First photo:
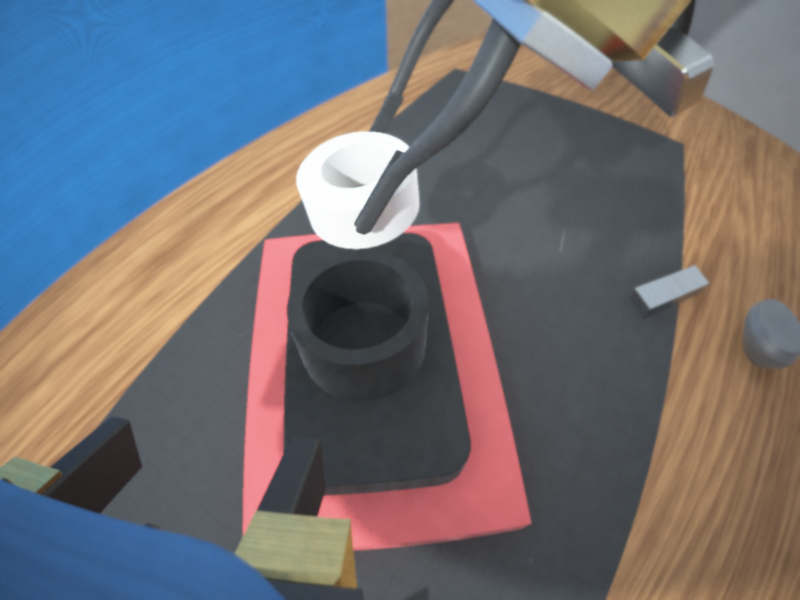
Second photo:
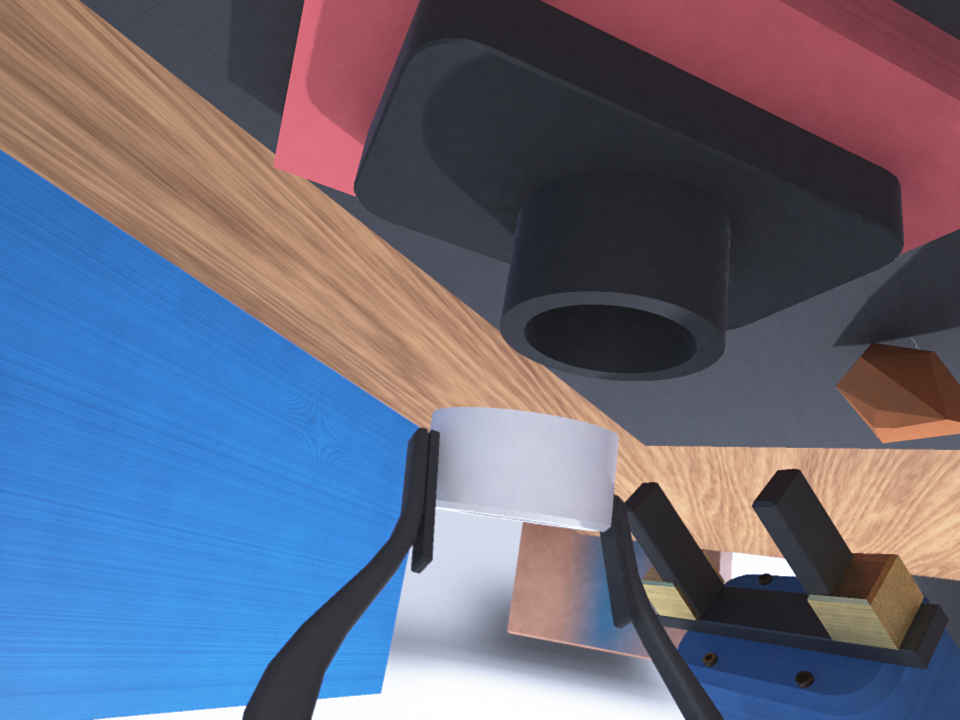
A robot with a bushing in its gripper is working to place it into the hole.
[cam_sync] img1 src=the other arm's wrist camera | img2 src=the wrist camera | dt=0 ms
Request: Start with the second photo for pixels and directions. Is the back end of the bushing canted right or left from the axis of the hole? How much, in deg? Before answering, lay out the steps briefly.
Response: Leading end at [524, 427]
10 mm back along its center line: [518, 476]
If it were straight, that would be at [517, 475]
The difference has a component of 0.8 px right
At about 5.02 px/mm, that's 0.8 / 5.02 = 0.2 mm
Its back end leans asin(0.2 / 10) = 1° that way, so its leading end points left
=> 1° right
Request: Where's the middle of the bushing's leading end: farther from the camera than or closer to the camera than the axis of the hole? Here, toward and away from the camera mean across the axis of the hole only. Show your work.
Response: The second photo: leading end at [524, 427], hole at [608, 342]
The first photo: leading end at [363, 205], hole at [356, 301]
Let g be the gap along the axis, d the offset away from the second photo's camera, and s the offset to the right in the second photo
s ≈ -15.6 mm
In the second photo it looks 18.9 mm out along the axis: 0.92 g + 0.39 d + 0.02 s = 18.9
In the first photo it looks 7.0 mm across the axis (right is positive): -0.92 d + 0.38 s = 7.0
Solving: g = 26.8 mm, d = -14.1 mm
=> Closer
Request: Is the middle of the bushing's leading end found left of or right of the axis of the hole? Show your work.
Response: Leading end at [524, 427], hole at [608, 342]
Gap along the axis ≈ 26.8 mm
Pushed straight in, it lands at [541, 309]
Its miss has a component of 70.0 px left
Scale that way ≈ 4.47 px/mm
Offset = 70.0 / 4.47 = 15.7 mm
=> Left
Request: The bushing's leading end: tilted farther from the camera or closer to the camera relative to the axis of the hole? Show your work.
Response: If it were straight, the bushing would be seen about 75° from end-on
It's seen about 81° from end-on
Its back end leans 81 - 75 = 6° farther from the camera, so its leading end points closer to the camera
=> Closer
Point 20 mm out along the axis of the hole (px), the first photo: [351, 264]
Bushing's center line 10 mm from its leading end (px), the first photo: [359, 184]
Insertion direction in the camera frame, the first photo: [0.01, 0.60, 0.80]
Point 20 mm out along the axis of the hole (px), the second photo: [599, 424]
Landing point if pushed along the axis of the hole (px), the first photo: [368, 258]
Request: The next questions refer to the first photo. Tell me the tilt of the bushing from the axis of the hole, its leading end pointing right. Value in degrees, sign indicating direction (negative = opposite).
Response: +5
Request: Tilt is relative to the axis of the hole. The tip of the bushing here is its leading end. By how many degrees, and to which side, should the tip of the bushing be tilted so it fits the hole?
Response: 5° to the left
